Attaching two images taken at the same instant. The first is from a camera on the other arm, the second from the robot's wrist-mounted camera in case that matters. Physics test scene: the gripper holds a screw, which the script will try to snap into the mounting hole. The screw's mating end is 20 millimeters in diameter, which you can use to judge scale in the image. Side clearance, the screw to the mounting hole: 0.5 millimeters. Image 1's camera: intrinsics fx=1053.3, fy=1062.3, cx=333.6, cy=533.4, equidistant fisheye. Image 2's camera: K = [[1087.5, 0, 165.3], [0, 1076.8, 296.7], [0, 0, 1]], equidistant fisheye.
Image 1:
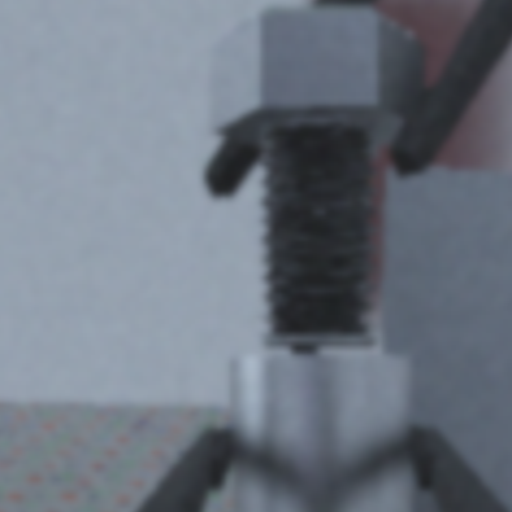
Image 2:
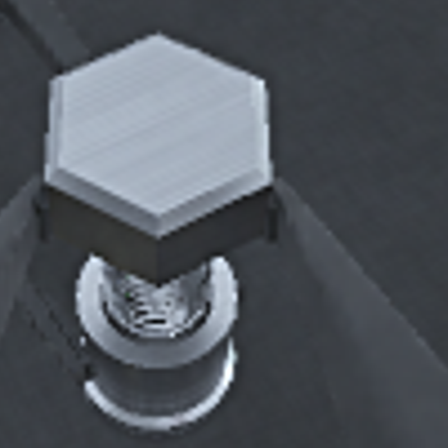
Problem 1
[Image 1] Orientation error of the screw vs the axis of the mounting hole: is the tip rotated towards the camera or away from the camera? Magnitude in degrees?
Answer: 0 degrees

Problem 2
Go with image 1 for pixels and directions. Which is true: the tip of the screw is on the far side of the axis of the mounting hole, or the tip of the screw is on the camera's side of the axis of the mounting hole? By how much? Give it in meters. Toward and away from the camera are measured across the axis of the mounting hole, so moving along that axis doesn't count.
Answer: 0.0000 m
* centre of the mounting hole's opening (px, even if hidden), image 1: [319, 357]
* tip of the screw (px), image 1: [319, 346]
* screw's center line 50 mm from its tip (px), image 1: [318, 52]
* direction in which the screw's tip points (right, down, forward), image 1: [0.01, 0.99, 0.14]
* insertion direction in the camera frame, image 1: [0.01, 0.99, 0.14]
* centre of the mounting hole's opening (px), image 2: [156, 295]
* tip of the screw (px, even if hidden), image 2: [156, 290]
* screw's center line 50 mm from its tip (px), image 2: [158, 134]
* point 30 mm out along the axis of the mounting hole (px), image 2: [157, 211]
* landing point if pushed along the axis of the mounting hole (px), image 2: [156, 295]
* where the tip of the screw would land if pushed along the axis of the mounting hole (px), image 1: [319, 357]
